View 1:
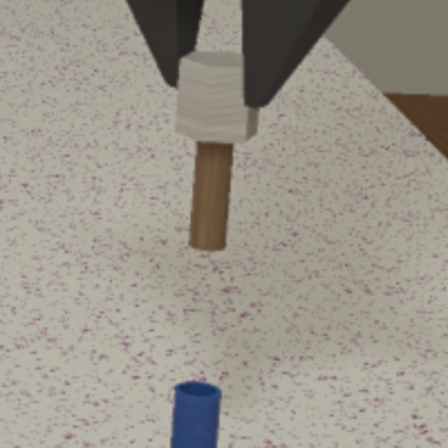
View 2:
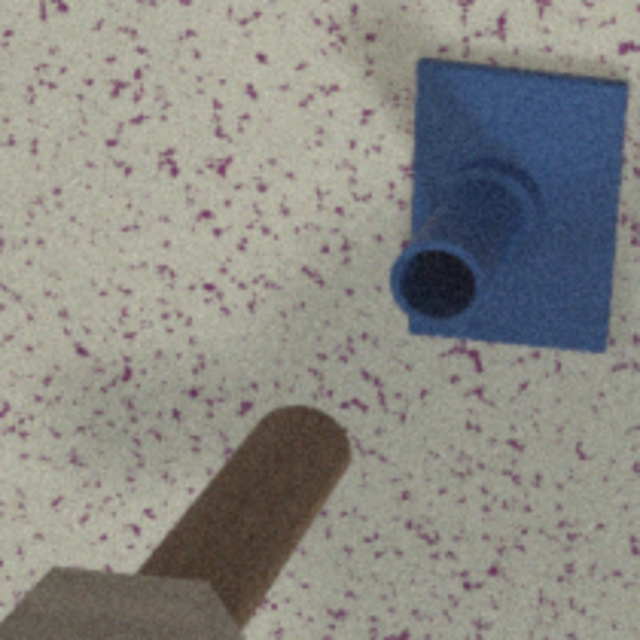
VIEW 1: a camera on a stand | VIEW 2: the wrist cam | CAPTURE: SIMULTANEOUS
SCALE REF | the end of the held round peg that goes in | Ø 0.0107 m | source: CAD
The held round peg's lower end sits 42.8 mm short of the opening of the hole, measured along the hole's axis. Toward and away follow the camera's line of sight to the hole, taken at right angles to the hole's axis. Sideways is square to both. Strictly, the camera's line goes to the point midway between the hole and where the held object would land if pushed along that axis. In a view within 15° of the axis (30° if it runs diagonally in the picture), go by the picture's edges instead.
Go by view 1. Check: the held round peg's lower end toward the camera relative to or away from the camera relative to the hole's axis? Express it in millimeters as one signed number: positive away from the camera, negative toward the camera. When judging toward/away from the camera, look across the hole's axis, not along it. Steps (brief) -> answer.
View 1: tip at (207, 245), hole at (198, 389)
View 2: tip at (301, 448), hole at (437, 284)
Let g be the gap along the axis, d the offset away from view 1's camera, and s the offset to the right in view 1
s ≈ -0.8 mm
In view 1 it looks 40.8 mm out along the axis: 0.94 g + 0.35 d = 40.8
In view 2 it looks -2.0 mm across the axis (right is positive): -0.96 d + 0.28 s = -2.0
Solving: g = 42.7 mm, d = 1.8 mm
Final answer: 1.8
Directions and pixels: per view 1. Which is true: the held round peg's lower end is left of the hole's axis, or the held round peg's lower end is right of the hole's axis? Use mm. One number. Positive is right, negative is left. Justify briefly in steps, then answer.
Tip at (207, 245), hole at (198, 389)
Gap along the axis ≈ 42.8 mm
Pushed straight in, it lands at (195, 387)
Its miss has a component of 2.9 px left
Scale that way ≈ 3.46 px/mm
Offset = 2.9 / 3.46 = 0.8 mm
Final answer: -0.8
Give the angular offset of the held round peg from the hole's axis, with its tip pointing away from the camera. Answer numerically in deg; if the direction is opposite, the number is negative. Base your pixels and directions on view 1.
0
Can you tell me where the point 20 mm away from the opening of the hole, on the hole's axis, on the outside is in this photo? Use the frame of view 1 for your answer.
(203, 323)
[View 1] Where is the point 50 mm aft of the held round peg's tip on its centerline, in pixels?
(220, 76)
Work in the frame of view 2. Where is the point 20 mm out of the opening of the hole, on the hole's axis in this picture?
(390, 353)
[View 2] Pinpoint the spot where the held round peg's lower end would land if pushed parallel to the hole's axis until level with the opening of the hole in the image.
(424, 278)
